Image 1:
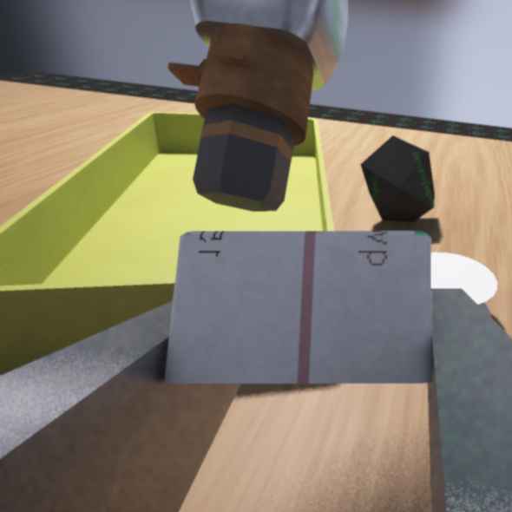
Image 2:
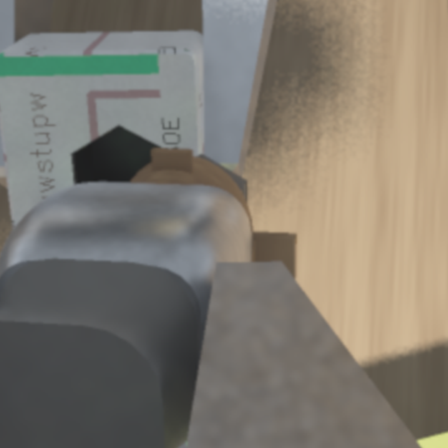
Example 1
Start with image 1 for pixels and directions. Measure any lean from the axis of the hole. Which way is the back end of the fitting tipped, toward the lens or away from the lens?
Toward the lens
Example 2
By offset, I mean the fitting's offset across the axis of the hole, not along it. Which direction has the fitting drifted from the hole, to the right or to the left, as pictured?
It has drifted to the left.
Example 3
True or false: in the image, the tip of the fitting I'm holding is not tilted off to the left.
False
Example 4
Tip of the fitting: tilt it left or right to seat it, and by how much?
Right by 6°
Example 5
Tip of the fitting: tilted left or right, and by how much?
Left by 6°
